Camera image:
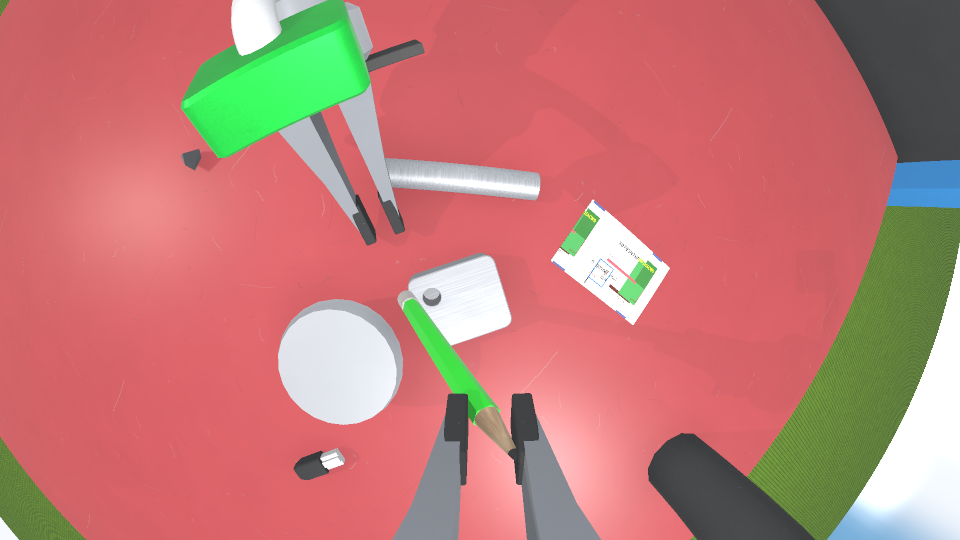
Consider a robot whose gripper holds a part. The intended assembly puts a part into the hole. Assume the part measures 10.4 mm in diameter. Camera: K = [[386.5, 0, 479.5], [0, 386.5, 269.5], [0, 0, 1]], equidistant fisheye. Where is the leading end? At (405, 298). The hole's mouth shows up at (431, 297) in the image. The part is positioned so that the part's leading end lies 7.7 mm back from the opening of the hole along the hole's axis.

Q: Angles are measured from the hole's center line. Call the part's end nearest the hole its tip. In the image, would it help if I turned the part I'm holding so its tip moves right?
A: Yes
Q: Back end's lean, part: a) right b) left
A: a
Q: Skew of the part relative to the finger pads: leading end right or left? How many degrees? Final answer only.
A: left, 23 deg
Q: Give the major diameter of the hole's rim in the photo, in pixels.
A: 18 px
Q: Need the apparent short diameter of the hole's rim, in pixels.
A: 18 px
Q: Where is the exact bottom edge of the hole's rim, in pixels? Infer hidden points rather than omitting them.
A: (432, 306)
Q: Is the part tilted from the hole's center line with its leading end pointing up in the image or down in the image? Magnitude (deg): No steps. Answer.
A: up, 10 deg
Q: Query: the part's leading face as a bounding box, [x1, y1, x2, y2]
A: [398, 291, 412, 304]
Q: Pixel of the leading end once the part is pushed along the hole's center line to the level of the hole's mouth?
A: (406, 295)
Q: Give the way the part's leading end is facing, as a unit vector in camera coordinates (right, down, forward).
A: [-0.40, -0.28, 0.87]
